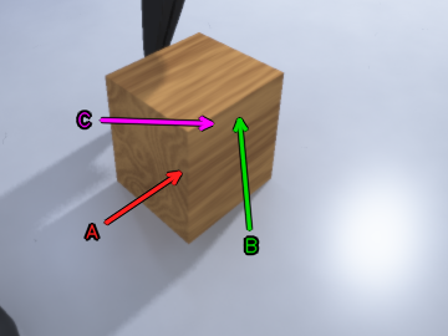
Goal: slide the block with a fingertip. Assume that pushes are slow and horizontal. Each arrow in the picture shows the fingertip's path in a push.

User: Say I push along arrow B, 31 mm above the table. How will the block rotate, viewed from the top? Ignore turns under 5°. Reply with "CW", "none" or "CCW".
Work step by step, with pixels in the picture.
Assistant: The push goes from (249, 228) to (239, 119).
In the picture, it goes mostly up.
The center of mass is at (194, 130). Projected to the push's height, it's at (194, 139).
The push's line passes right of the center of mass.
Pushing up, right of the center of mass, turns it counterclockwise.
Answer: CCW
